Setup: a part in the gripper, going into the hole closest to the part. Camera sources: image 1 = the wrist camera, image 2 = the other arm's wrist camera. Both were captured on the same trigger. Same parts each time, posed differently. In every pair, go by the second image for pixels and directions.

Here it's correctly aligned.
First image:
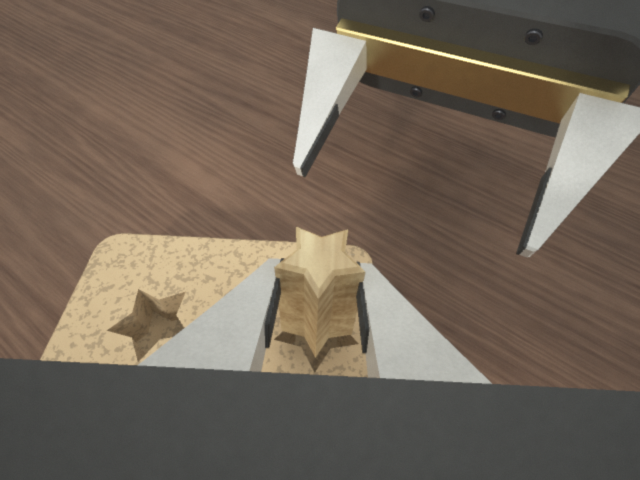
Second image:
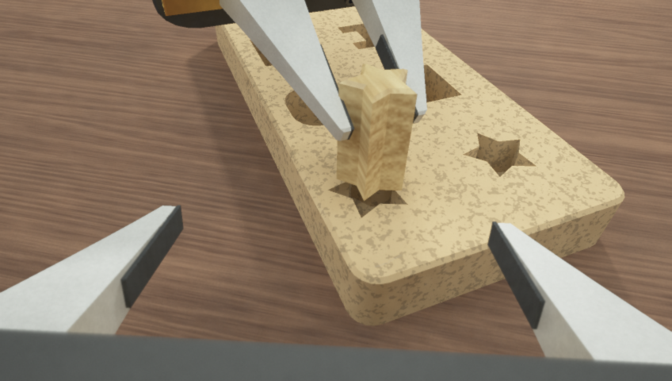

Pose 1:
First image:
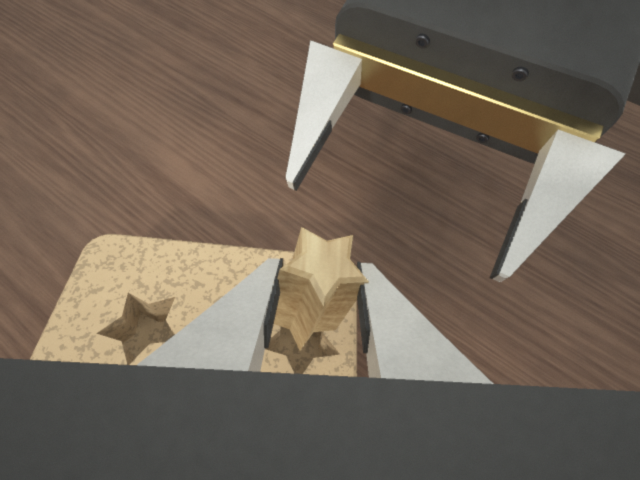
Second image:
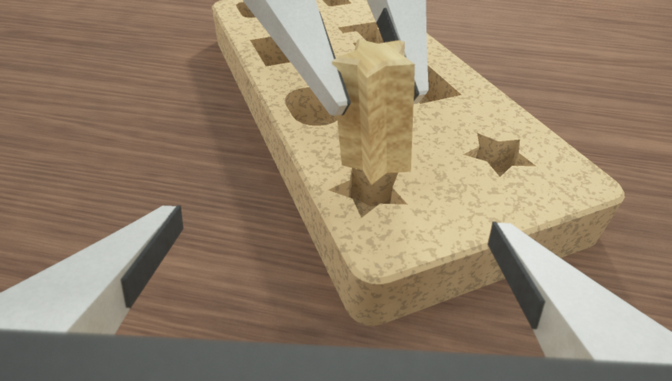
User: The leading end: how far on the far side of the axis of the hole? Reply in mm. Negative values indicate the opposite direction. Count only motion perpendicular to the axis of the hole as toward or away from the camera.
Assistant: -1.7
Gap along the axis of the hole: 12.3 mm

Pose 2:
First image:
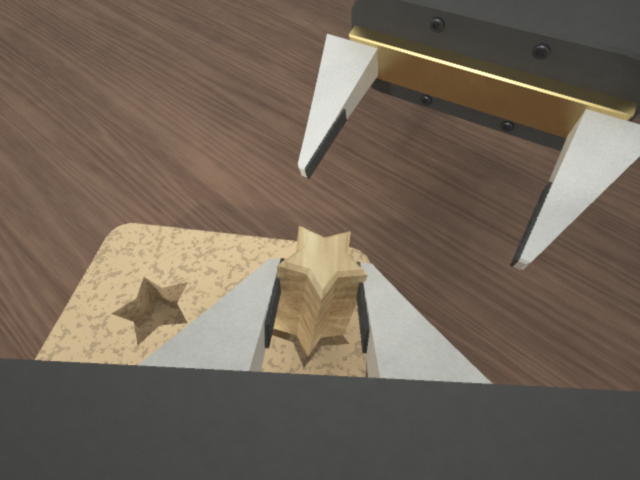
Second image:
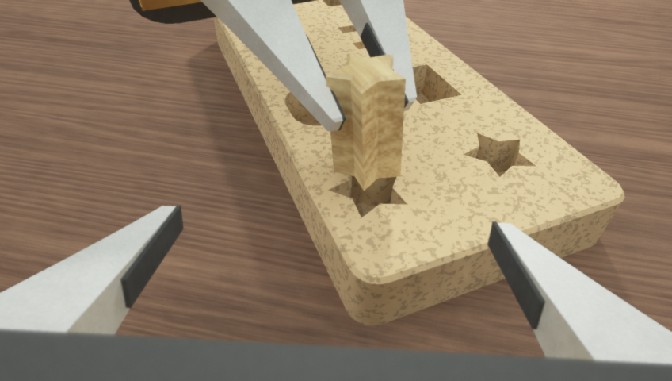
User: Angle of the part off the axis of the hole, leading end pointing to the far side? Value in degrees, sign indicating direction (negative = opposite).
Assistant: 2.3
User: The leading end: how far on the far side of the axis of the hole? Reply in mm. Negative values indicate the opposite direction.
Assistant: 1.7
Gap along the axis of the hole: 6.8 mm

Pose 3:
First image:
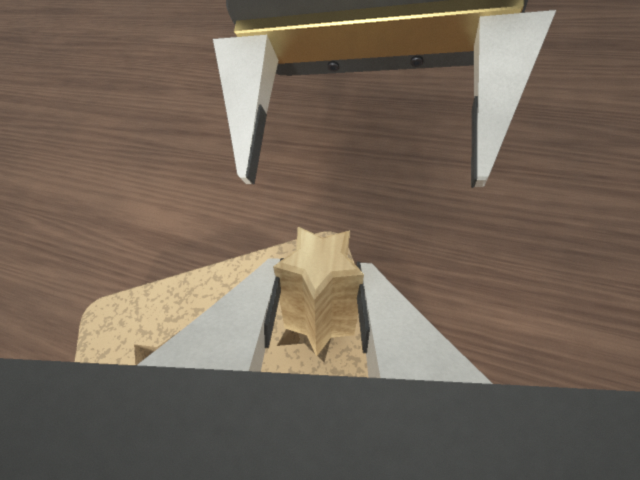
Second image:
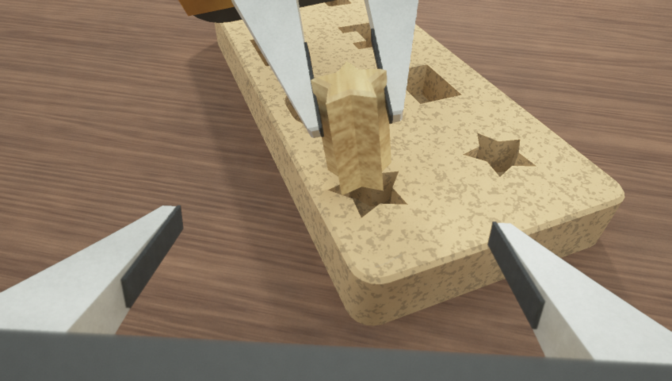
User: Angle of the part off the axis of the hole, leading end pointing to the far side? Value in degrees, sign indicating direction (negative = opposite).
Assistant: 3.5
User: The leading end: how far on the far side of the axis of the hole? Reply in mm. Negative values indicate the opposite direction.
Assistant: 1.5
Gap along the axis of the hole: 4.0 mm

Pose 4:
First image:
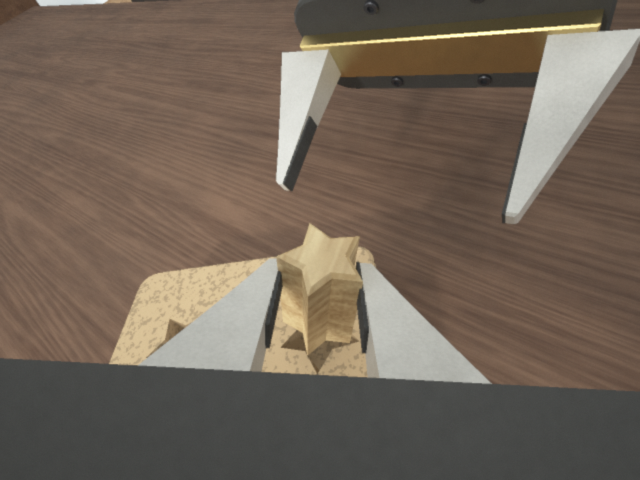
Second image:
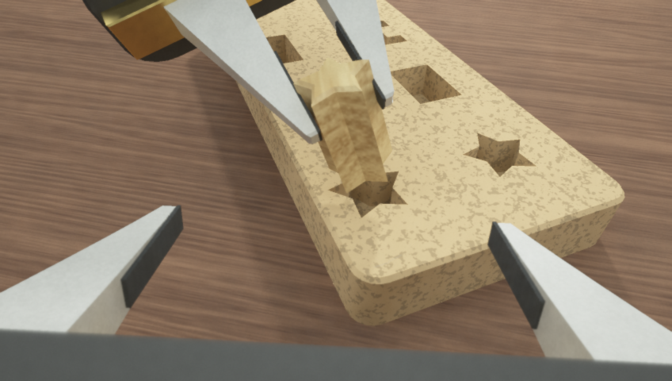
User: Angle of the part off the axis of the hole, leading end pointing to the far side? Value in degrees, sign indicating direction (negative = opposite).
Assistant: 7.6
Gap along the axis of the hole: 8.0 mm
